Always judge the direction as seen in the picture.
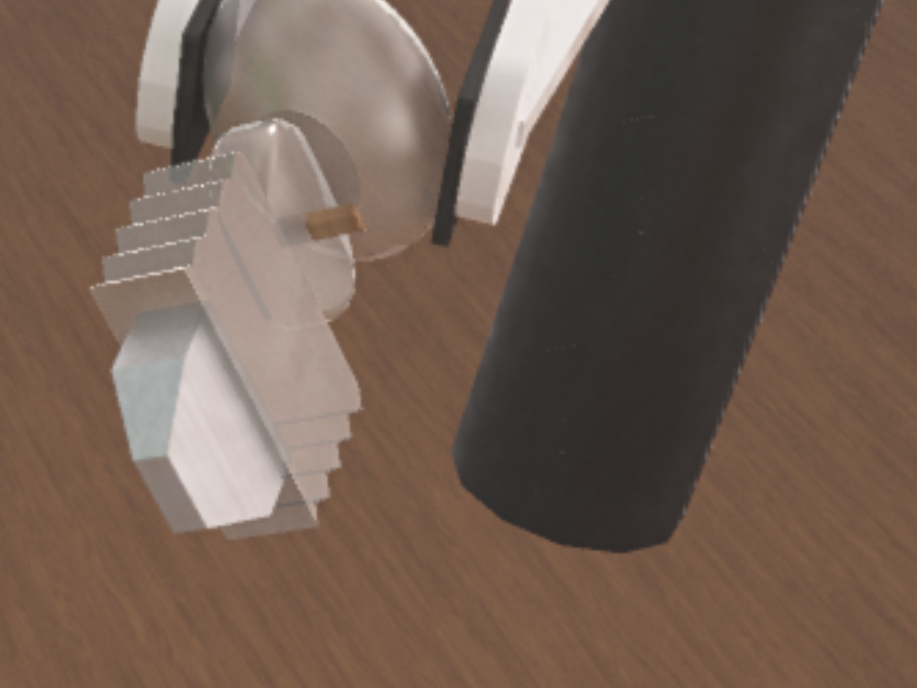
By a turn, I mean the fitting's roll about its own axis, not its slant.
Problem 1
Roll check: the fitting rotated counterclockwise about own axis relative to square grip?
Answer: yes
